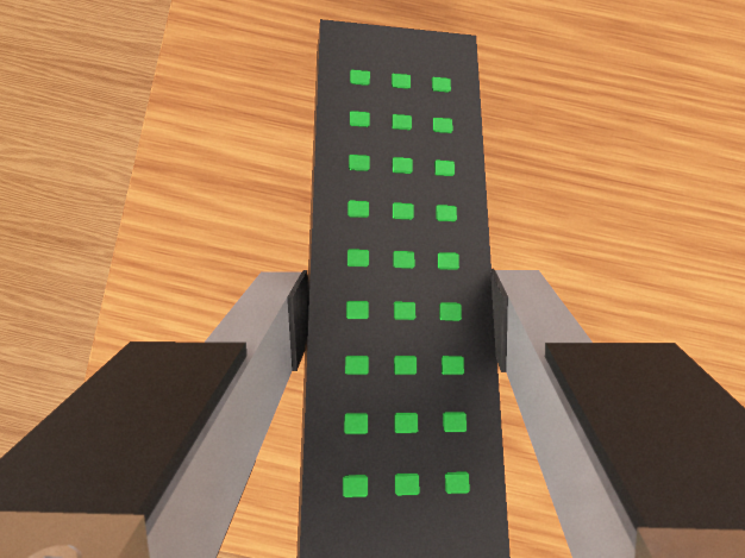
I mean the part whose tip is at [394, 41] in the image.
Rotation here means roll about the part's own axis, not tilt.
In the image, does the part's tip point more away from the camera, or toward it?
Away

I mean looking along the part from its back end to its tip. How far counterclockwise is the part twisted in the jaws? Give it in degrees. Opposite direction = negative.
-13

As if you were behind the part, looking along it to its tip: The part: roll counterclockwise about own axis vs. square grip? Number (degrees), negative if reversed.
-13

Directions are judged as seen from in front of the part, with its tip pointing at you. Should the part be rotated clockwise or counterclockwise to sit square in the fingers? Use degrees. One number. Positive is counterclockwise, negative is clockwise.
-13
